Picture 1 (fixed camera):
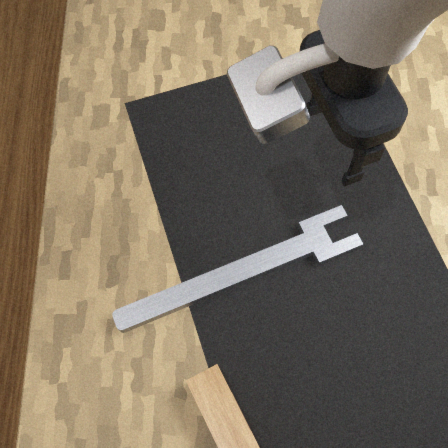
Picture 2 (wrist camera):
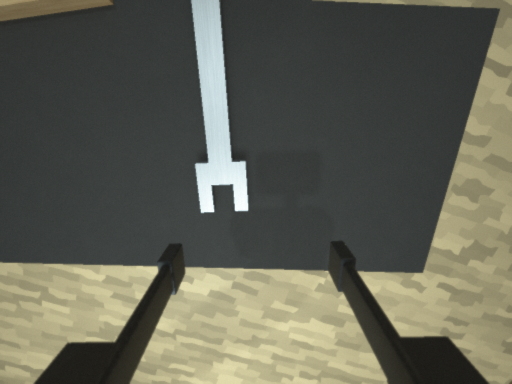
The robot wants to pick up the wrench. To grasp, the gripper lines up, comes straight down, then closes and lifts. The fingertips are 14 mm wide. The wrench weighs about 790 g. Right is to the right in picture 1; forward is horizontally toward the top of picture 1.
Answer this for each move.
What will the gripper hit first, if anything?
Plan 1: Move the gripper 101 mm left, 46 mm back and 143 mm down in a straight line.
The wrench
